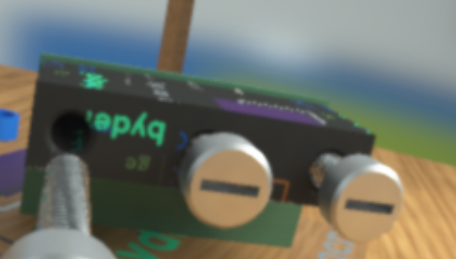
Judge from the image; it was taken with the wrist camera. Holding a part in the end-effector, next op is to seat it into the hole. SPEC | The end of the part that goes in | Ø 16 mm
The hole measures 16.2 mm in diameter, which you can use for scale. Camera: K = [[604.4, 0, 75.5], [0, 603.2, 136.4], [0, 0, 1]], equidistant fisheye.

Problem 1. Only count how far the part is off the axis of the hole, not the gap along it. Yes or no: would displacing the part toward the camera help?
Yes

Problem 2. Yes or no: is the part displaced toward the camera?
No
